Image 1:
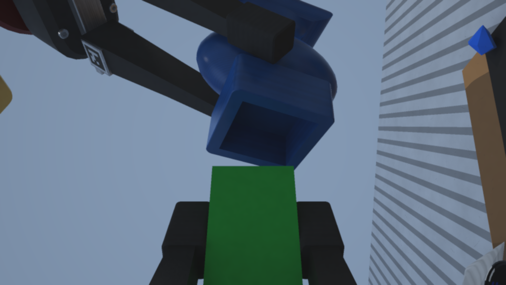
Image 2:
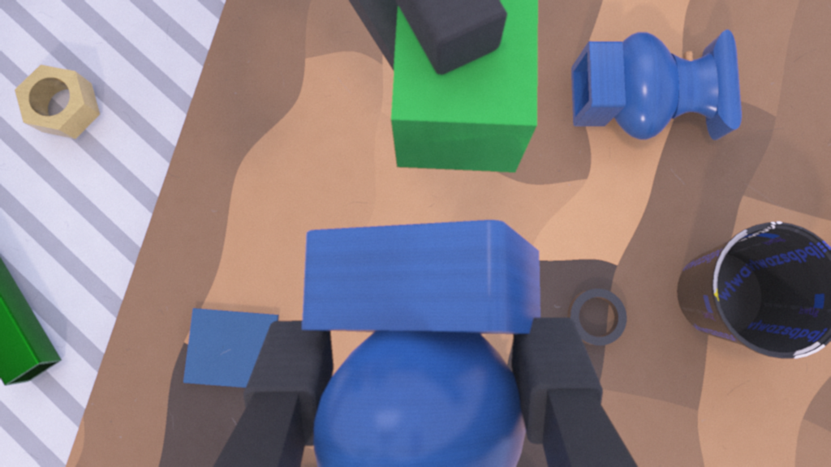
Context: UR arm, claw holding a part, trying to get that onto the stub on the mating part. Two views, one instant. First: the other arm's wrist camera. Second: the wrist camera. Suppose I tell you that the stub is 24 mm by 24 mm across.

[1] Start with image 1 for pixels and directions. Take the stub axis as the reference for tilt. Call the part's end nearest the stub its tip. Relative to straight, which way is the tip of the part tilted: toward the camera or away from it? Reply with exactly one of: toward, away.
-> toward

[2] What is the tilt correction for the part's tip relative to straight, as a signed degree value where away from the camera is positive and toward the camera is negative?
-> +2°

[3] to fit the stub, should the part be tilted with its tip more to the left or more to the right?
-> right

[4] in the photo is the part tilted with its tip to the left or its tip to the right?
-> left

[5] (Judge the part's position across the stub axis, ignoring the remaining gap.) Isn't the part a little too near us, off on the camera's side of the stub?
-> Yes

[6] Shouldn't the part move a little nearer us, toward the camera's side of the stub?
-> No

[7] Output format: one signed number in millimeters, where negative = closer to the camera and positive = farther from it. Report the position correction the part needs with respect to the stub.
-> 4.2

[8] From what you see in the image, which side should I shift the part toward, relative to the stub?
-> The left
